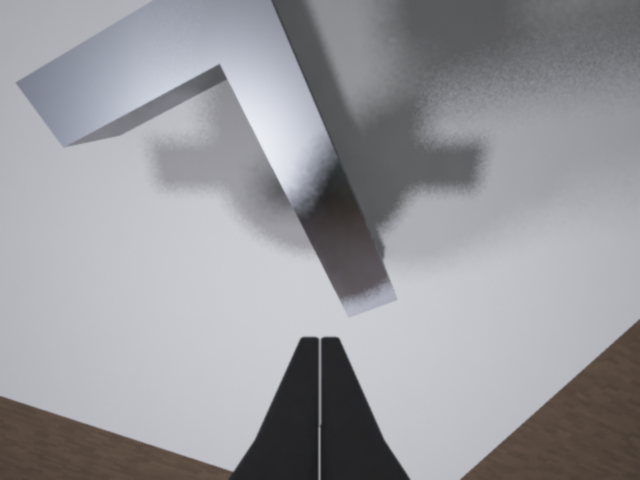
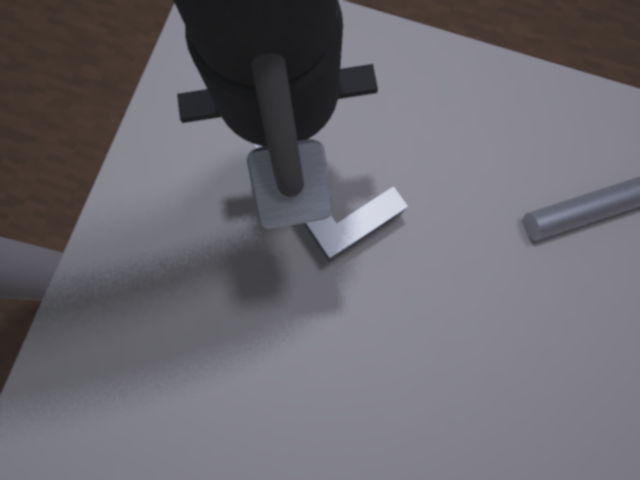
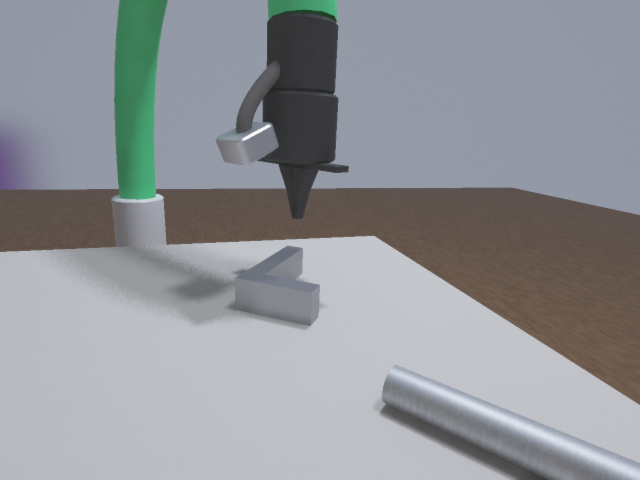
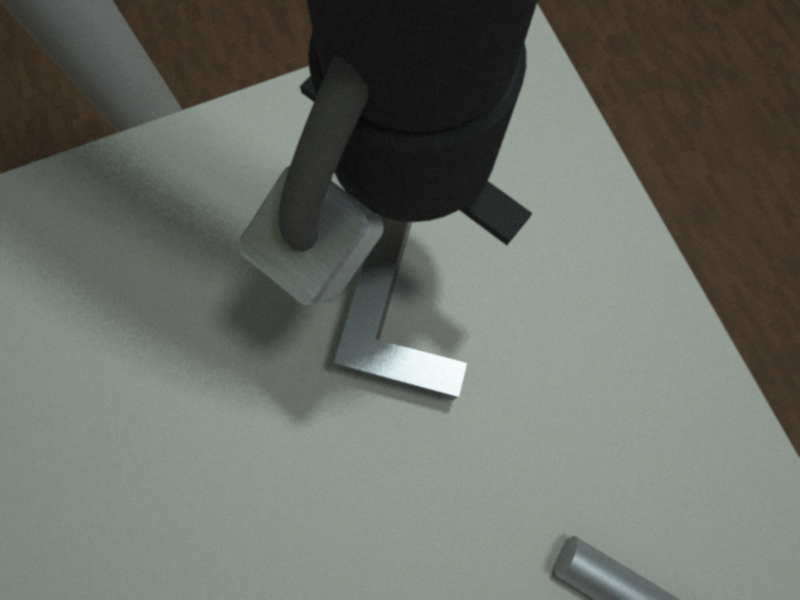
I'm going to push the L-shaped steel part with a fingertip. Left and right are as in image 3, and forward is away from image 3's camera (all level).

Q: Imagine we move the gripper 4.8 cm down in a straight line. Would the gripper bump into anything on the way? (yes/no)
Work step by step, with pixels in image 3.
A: Path of the gripper's tip: (297, 218) to (295, 261)
Height above the table: 7.1 cm to 2.2 cm
After 4.0 cm, a finger hits the L-shaped steel part at (291, 253).
Answer: yes
